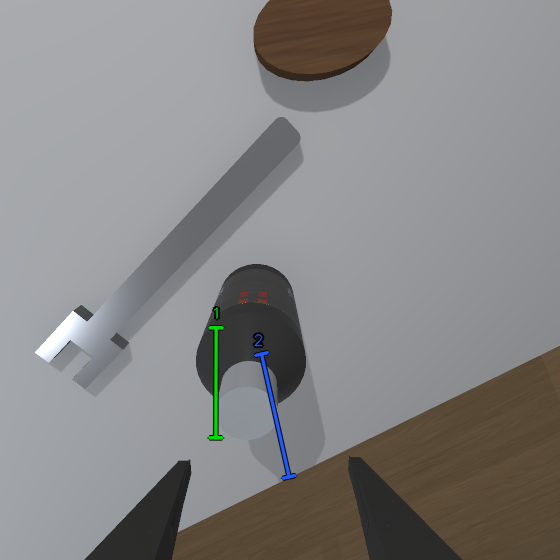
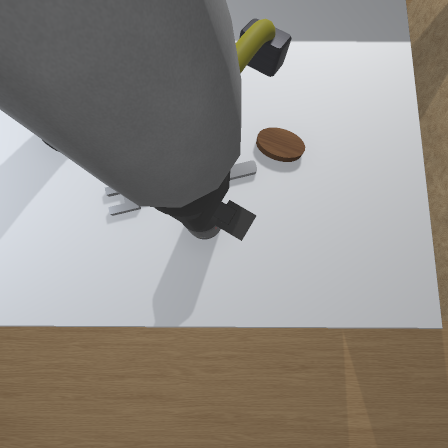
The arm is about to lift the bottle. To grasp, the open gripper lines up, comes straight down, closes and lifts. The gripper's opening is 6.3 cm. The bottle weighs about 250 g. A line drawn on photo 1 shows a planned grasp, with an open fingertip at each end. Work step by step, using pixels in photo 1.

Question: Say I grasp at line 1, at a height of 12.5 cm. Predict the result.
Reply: Open fingertips: [215, 437] and [216, 327]
Way in: clear.
The fingers overlap it by 2.1 cm from their tips.
They meet a corner or a slope.
That's too steep for friction to hold.
Answer: It slips out as the fingers close.
